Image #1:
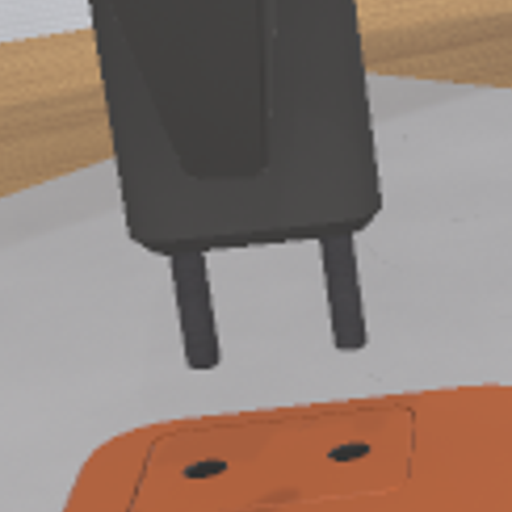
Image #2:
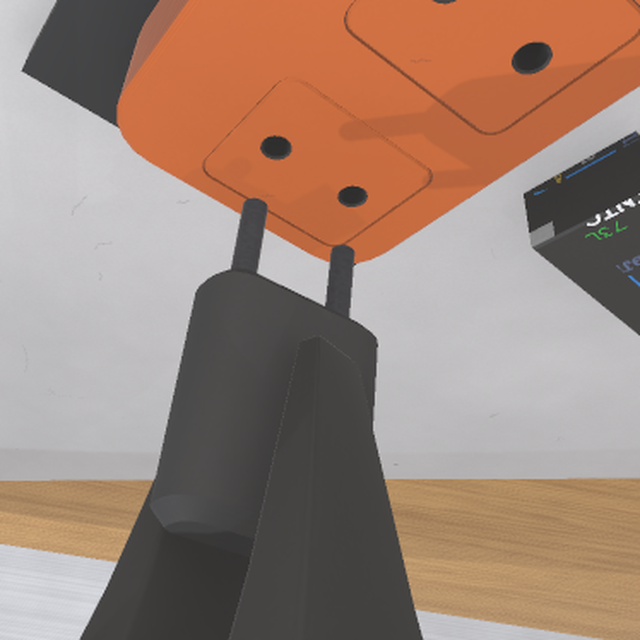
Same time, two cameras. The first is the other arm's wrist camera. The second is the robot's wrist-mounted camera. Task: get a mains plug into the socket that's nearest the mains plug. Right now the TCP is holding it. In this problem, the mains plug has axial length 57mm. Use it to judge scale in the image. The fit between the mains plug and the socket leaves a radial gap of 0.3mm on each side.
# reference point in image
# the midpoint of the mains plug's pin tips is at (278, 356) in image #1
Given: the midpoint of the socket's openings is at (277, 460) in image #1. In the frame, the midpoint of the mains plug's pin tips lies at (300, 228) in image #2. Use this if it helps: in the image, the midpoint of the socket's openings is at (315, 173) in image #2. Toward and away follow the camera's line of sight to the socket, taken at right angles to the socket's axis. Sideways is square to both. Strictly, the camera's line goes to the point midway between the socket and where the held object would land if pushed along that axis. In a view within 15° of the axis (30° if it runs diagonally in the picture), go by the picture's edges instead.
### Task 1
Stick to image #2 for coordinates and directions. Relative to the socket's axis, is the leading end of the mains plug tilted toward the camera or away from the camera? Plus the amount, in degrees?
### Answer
Toward, 3°

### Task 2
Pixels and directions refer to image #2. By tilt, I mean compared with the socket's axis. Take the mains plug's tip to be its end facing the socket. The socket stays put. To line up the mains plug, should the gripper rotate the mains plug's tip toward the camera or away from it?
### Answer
Rotate the tip 3° away from the camera.

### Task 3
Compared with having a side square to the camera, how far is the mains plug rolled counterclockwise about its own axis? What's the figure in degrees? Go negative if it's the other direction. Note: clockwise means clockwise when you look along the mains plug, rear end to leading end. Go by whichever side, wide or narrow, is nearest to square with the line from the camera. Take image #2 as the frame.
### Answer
-31

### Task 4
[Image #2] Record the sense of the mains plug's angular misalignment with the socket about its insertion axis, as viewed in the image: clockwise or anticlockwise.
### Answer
anticlockwise

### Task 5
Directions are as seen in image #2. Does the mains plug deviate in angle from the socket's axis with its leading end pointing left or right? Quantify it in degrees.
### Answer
Right, 2°

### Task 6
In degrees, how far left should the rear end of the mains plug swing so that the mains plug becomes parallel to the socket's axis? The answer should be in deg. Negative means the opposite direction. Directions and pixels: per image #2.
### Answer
-2

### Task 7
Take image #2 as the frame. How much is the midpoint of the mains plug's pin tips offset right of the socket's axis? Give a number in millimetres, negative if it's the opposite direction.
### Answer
-1.9

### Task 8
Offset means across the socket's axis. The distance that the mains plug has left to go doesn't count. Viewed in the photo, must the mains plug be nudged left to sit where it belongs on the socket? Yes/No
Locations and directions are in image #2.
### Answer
No

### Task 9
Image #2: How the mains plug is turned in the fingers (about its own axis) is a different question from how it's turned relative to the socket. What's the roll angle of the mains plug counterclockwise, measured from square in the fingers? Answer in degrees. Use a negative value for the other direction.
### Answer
+15

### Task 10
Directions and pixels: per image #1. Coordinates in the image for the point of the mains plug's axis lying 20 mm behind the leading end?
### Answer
(257, 214)

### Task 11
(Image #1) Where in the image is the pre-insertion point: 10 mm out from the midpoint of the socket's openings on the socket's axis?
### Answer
(266, 394)

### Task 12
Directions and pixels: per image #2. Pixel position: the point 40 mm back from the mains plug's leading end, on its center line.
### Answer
(272, 436)

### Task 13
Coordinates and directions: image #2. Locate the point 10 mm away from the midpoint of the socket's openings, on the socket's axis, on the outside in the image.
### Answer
(312, 211)

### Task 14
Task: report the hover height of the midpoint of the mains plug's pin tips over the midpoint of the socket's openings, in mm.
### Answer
15.3 mm

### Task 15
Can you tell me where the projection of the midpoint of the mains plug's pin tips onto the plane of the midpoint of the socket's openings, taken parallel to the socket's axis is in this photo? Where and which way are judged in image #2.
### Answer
(305, 167)

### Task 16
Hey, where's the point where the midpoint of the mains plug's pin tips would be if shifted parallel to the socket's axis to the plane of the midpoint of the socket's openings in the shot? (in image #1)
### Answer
(295, 458)

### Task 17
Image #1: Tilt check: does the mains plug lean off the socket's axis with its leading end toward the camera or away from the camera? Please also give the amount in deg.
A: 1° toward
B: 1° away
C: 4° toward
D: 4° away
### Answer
C
